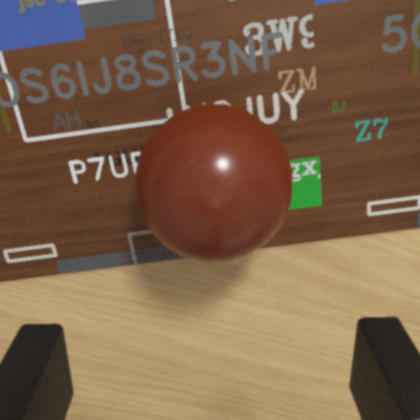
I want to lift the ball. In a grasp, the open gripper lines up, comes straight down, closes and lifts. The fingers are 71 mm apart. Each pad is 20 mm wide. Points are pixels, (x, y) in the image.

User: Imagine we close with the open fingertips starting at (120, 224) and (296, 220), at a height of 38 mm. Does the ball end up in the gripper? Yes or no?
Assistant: Yes
